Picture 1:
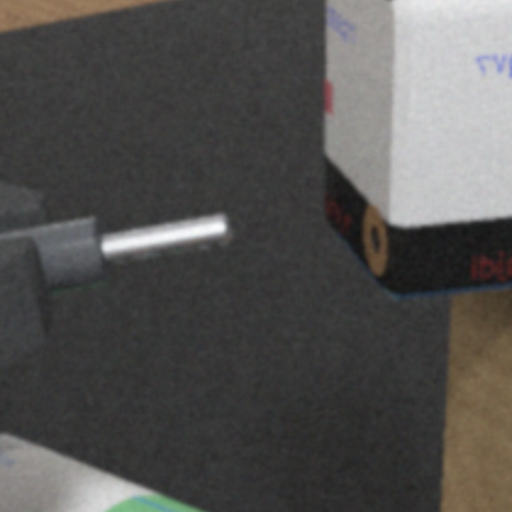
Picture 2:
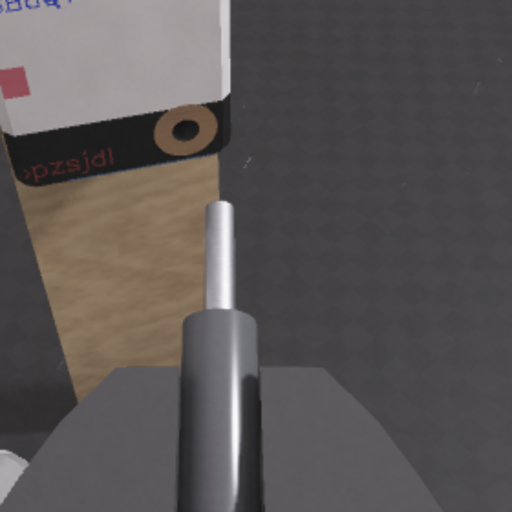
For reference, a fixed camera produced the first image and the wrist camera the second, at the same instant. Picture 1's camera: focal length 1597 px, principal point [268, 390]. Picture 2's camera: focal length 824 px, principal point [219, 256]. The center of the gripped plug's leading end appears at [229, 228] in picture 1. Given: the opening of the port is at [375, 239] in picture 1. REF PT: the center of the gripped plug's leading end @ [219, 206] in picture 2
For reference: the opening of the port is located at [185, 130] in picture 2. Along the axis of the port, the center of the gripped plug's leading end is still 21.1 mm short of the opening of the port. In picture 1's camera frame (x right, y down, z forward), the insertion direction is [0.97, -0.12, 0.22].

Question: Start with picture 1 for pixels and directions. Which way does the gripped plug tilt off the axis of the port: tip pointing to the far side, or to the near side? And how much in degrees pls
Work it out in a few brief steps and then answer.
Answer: If it were straight, the gripped plug would be seen about 78° from end-on
It's seen about 95° from end-on
Its back end leans 95 - 78 = 17° to the far side, so its tip points to the near side
=> Near side, 17°
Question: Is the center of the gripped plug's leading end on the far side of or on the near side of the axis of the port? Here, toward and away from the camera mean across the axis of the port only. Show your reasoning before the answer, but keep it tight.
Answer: Picture 1: tip at [229, 228], port at [375, 239]
Picture 2: tip at [219, 206], port at [185, 130]
Let g be the gap along the axis, d the offset away from picture 1's camera, and s the offset downward in picture 1
s ≈ -3.5 mm
In picture 1 it looks 19.7 mm out along the axis: 0.96 g + 0.29 d = 19.7
In picture 2 it looks 1.0 mm across the axis (right is positive): -0.98 d + 0.18 s = 1.0
Solving: g = 21.0 mm, d = -1.7 mm
=> Near side
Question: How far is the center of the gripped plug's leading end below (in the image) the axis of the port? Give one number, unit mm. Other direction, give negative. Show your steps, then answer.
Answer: Tip at [229, 228], port at [375, 239]
Gap along the axis ≈ 21.1 mm
Pushed straight in, it lands at [376, 214]
Its miss has a component of 25.3 px toward the top of the picture
Scale that way ≈ 7.13 px/mm
Offset = 25.3 / 7.13 = 3.5 mm
=> -3.5
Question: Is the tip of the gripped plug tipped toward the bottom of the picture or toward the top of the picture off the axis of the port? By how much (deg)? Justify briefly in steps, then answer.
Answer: Tip at [229, 228]
20 mm back along its center line: [87, 253]
If it were straight, that would be at [84, 242]
The difference has a component of 10.9 px toward the bottom of the picture
At about 7.37 px/mm, that's 10.9 / 7.37 = 1.5 mm
Its back end leans asin(1.5 / 20) = 4° that way, so its tip points toward the top of the picture
=> Up, 4°
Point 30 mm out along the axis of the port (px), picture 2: [234, 273]
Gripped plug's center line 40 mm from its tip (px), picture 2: [219, 504]
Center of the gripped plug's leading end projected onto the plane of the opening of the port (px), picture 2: [186, 110]
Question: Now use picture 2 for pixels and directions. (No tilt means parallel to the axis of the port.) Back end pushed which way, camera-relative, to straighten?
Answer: Toward the camera.
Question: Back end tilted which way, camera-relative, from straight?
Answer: Away from the camera.
